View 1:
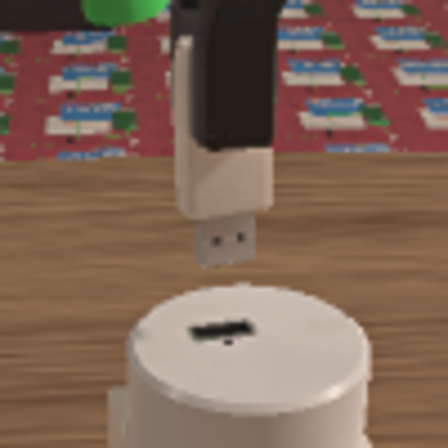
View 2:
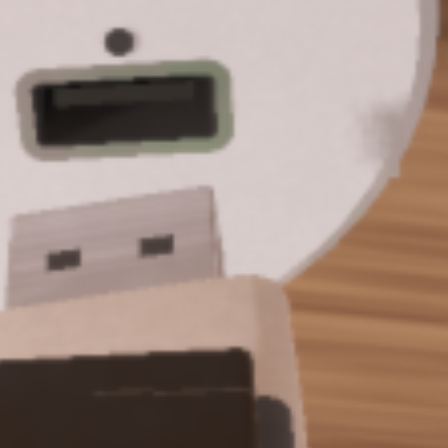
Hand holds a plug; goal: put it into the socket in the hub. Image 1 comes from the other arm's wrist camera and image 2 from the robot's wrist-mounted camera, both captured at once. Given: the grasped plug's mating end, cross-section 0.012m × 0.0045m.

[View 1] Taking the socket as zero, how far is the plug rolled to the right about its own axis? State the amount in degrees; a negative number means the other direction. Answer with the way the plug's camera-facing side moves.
6

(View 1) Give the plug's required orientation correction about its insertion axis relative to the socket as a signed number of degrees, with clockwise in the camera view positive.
6°

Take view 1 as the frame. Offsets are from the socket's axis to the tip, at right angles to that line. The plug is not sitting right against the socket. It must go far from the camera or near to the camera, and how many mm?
Far from the camera, by 1.5 mm.

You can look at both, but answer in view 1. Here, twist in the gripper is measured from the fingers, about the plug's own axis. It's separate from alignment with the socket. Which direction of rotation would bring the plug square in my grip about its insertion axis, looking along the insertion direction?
Clockwise

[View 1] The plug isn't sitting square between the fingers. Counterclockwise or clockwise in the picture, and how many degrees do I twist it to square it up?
Clockwise, 6°

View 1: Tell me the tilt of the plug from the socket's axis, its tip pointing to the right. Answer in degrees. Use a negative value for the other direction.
2

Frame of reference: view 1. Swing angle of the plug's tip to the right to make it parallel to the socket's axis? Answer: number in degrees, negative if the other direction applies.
-2

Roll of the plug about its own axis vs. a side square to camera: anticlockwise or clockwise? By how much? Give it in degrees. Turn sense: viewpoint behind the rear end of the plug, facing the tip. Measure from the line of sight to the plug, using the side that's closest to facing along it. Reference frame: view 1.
Unclear from this view: somewhere between 5 deg clockwise and 32 deg anticlockwise. A closer look or another angle would help.

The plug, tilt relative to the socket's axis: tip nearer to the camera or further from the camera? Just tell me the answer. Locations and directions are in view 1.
Nearer

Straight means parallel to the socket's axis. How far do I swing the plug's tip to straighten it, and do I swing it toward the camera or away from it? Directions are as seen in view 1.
2°, away from the camera
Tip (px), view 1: (225, 260)
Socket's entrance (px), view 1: (222, 330)
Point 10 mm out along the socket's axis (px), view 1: (222, 290)
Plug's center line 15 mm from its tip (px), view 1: (224, 193)
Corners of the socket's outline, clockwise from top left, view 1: (191, 328), (246, 321), (253, 332), (196, 339)
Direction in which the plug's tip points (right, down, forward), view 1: [0.05, 0.87, 0.49]
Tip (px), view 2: (117, 228)
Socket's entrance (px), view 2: (124, 110)
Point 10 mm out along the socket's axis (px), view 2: (121, 183)
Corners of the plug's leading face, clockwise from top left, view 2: (10, 213), (211, 182), (222, 244), (26, 274)
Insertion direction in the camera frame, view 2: [0.00, -0.67, 0.75]
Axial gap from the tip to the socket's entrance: 18.0 mm
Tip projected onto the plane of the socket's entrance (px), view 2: (123, 91)
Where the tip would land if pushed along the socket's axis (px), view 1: (223, 334)
